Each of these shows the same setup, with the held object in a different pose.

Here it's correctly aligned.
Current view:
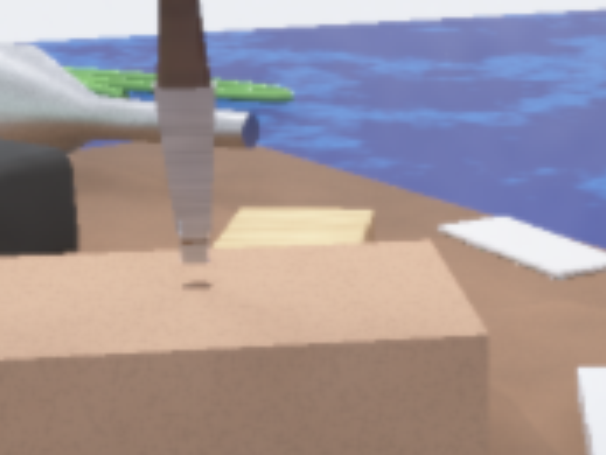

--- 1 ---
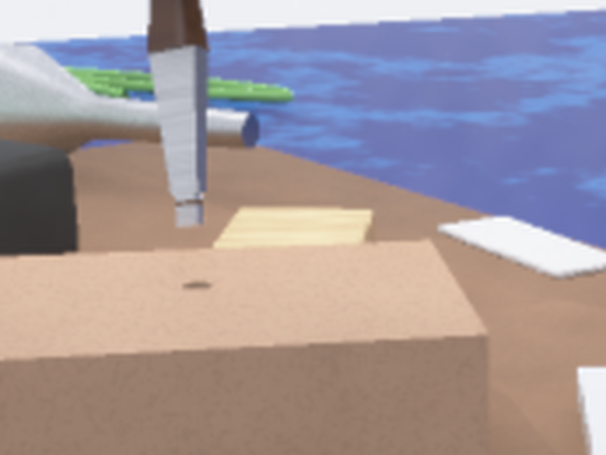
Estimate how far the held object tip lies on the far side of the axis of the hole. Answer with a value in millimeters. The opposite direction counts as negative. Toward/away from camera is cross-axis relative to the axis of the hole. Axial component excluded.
+6.5
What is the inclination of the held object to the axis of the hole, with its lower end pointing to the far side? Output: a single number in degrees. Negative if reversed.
-20
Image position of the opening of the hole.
(196, 286)
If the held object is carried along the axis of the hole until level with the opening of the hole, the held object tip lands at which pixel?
(194, 275)

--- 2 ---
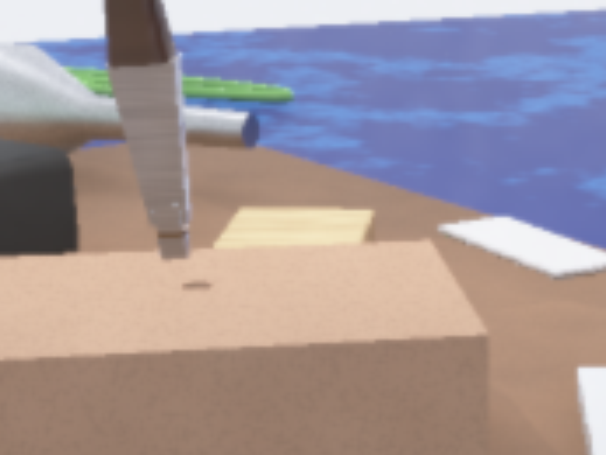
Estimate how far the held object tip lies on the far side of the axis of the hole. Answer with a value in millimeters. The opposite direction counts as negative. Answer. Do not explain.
-25.7
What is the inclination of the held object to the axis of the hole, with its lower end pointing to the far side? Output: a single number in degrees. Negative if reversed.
+2
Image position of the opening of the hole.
(196, 286)
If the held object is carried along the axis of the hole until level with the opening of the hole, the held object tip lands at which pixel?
(181, 336)

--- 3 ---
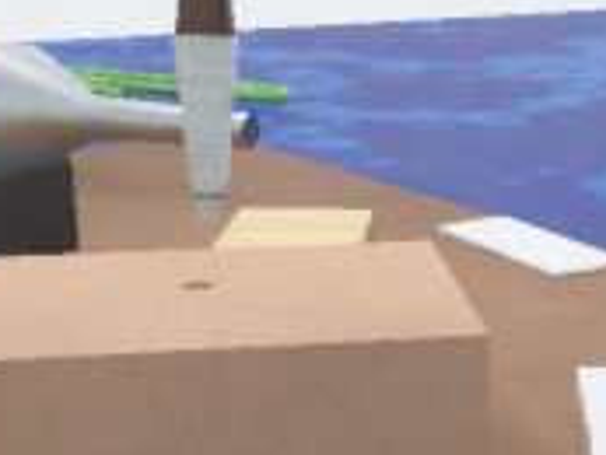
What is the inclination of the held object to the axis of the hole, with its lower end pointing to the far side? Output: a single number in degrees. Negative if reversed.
-7
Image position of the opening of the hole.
(196, 286)
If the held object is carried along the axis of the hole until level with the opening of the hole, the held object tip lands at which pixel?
(213, 286)

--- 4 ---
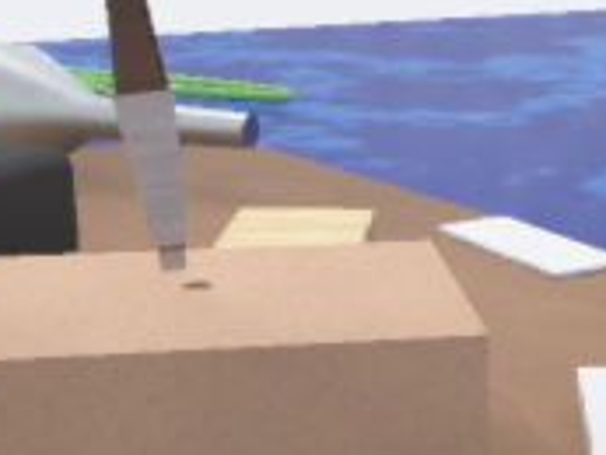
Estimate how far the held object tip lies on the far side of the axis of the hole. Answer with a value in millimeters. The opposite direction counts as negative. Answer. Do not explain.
-1.7
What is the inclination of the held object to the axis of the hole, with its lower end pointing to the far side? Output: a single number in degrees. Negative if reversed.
-3
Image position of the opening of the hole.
(196, 286)
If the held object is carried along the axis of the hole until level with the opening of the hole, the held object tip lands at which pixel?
(176, 290)

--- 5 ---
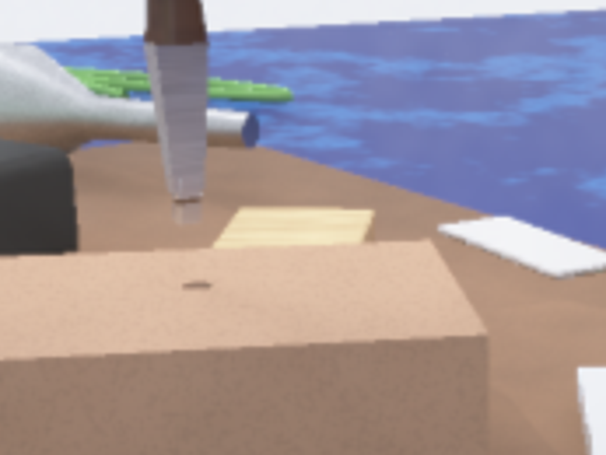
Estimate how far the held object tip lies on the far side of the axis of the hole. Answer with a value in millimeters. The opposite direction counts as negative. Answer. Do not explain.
+3.5
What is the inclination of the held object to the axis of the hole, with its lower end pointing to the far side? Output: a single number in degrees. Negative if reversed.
-2
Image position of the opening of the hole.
(196, 286)
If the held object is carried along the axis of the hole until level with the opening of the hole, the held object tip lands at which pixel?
(192, 280)

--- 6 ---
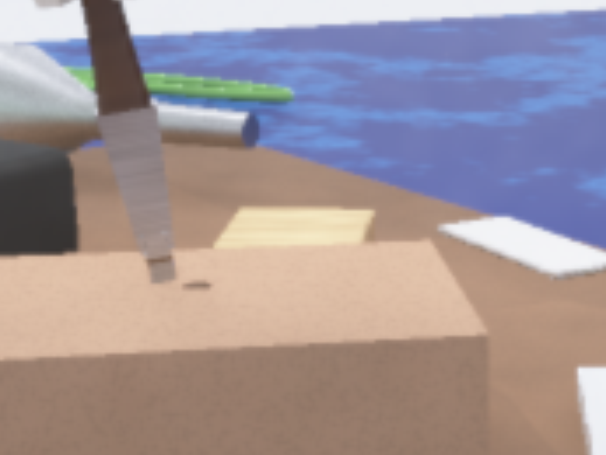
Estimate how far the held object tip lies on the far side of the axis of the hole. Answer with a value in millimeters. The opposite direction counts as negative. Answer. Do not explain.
+2.7
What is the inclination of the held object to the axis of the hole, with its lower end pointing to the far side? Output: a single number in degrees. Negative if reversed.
0
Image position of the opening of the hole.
(196, 286)
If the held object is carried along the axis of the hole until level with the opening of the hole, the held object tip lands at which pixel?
(164, 282)
